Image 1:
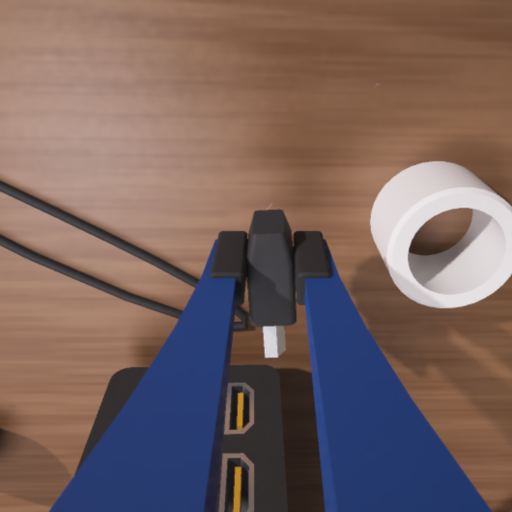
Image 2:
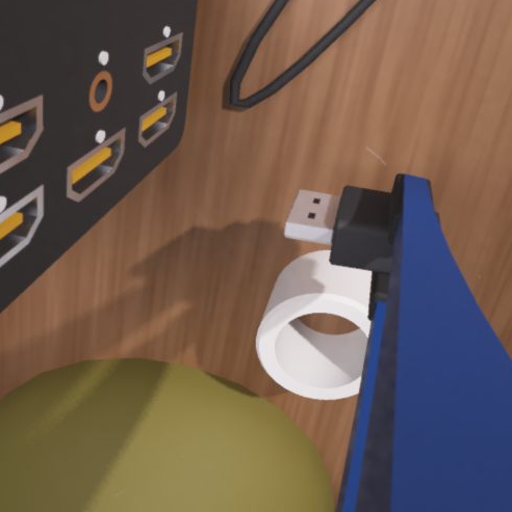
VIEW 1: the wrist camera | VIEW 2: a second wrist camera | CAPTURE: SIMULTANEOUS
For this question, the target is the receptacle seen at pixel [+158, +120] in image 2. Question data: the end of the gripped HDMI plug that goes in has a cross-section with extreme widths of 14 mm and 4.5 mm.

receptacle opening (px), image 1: (240,406)
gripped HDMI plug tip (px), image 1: (275,336)
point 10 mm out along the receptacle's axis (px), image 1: (239,377)
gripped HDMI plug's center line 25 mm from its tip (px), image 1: (269,239)
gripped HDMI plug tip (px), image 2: (291,214)
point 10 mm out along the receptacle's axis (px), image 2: (207,131)
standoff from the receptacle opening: 31 mm
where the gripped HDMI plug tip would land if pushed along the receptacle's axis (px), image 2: (132,180)
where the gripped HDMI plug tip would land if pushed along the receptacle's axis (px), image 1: (274,437)
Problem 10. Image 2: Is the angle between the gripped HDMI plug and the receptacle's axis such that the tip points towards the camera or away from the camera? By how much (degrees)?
away, 1°
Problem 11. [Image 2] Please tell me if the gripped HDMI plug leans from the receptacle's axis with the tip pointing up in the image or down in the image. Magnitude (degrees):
down, 3°
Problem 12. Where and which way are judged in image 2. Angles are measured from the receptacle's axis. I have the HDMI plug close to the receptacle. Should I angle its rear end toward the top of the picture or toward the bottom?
Bottom
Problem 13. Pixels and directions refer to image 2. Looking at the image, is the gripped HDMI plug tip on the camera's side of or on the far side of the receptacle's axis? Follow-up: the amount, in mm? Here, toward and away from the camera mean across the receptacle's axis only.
camera's side, 5 mm
